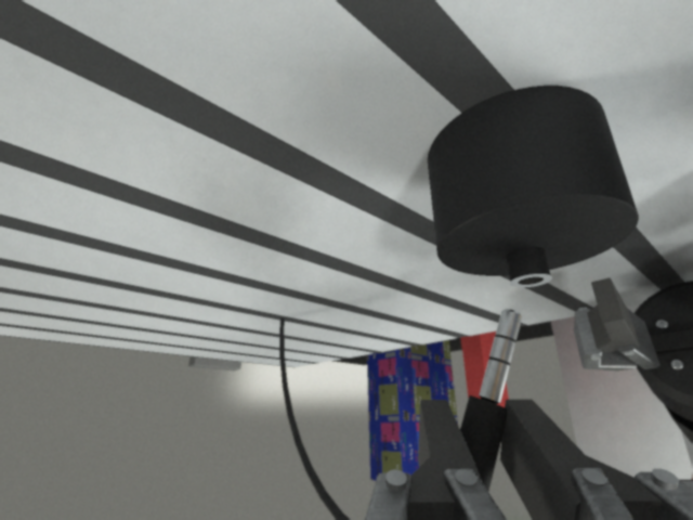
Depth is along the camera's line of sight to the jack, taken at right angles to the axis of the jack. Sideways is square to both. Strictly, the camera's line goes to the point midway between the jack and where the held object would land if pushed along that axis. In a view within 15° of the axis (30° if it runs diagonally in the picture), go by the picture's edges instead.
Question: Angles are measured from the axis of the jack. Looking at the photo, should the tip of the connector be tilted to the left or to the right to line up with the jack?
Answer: To the left.
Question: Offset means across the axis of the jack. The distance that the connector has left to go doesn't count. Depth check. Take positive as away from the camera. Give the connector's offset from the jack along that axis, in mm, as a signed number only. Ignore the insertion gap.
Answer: +15.7
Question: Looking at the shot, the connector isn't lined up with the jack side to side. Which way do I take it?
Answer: Right
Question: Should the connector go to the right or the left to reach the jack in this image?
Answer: The right
